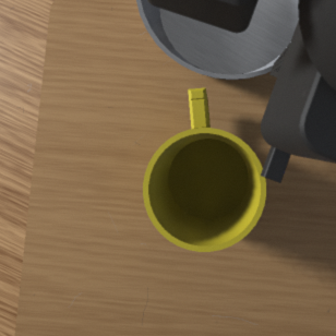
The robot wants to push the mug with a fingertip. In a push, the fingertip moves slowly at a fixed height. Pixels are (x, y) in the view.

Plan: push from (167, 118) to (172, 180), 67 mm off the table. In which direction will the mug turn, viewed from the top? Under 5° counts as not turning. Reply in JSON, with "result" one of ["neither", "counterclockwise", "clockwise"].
{"result": "counterclockwise"}
